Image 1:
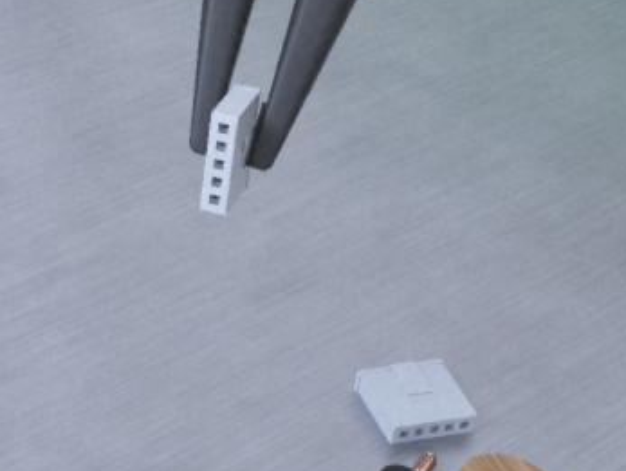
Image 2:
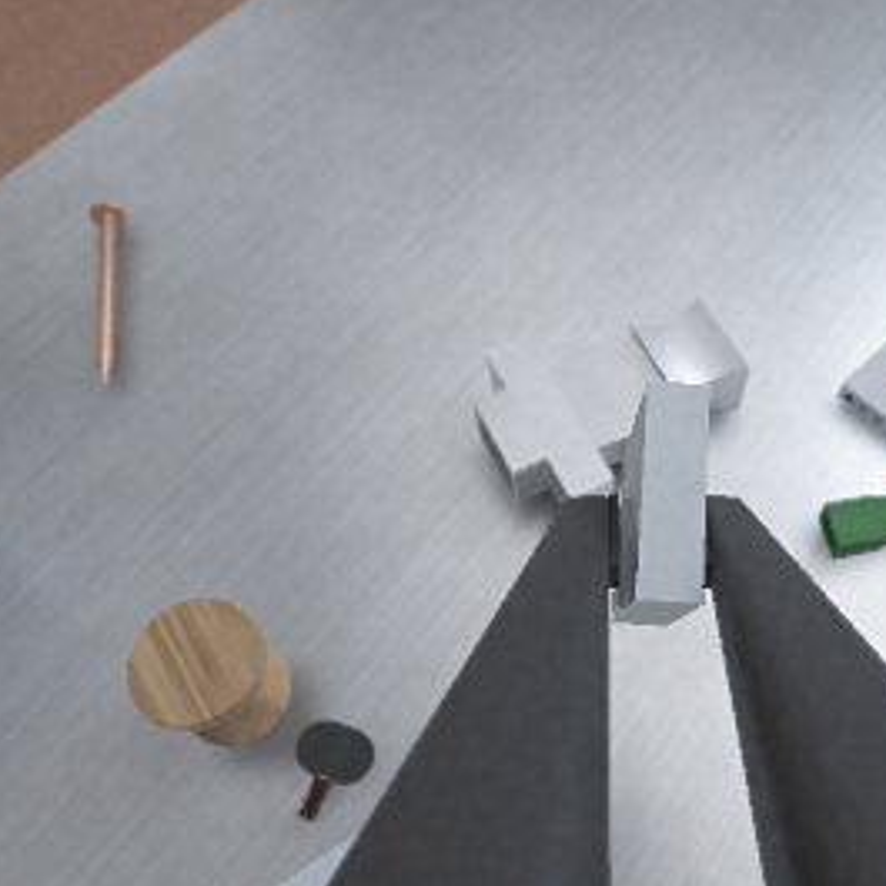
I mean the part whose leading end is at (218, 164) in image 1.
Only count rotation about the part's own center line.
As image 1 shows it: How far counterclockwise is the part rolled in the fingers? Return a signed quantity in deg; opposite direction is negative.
4
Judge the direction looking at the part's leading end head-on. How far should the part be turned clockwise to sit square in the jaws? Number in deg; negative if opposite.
4
